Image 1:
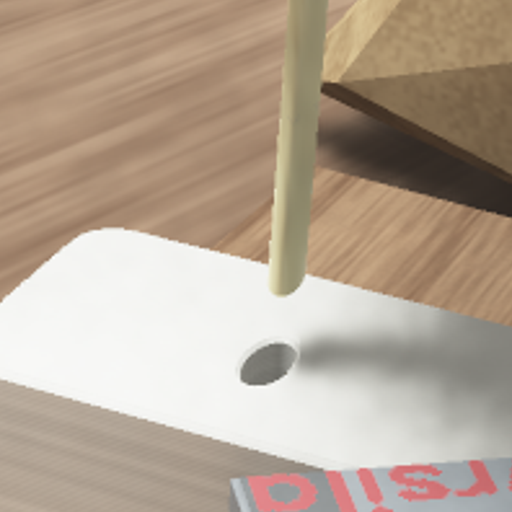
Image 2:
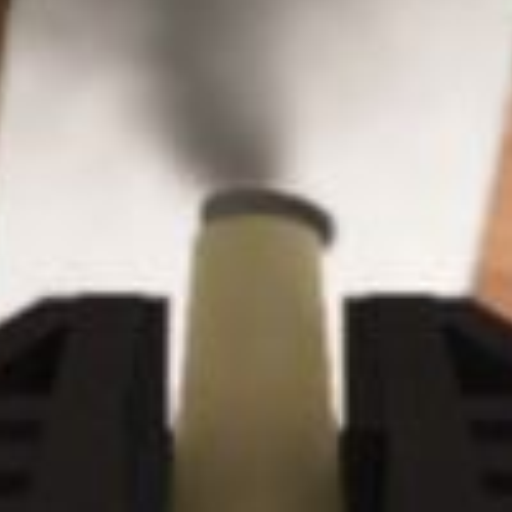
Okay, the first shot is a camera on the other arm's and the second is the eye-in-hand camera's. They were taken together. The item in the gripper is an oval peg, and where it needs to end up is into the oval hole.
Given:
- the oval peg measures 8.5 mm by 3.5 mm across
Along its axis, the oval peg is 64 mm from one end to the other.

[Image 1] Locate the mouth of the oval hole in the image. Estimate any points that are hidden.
x=268, y=360

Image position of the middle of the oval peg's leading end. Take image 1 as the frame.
x=286, y=278

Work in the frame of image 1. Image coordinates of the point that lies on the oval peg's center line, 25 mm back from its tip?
x=304, y=49

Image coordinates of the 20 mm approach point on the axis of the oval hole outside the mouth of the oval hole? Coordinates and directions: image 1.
x=281, y=187

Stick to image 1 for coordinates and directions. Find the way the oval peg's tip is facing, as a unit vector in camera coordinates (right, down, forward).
[-0.10, 0.88, 0.46]

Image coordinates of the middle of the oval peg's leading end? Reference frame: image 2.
x=256, y=241

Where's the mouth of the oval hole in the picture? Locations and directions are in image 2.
x=267, y=223

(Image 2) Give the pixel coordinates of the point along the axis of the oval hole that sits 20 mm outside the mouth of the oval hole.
x=268, y=299

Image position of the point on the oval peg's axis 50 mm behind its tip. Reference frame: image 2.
x=256, y=494

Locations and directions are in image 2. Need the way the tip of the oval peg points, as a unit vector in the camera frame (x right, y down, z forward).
[0.00, -0.28, 0.96]

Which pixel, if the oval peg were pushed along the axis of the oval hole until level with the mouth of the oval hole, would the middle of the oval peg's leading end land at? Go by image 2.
x=256, y=207

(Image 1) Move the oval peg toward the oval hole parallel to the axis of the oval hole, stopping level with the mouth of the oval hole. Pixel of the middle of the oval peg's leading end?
x=280, y=358

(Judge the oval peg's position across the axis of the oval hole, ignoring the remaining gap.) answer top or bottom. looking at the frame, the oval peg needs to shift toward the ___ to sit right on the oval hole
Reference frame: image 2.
bottom

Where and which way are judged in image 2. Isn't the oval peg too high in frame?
Yes

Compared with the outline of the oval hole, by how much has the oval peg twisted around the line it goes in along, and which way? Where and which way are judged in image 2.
Anticlockwise, 11°.

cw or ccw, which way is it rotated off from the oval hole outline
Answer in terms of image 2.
ccw

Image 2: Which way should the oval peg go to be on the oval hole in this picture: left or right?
right

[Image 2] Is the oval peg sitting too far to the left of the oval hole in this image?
Yes
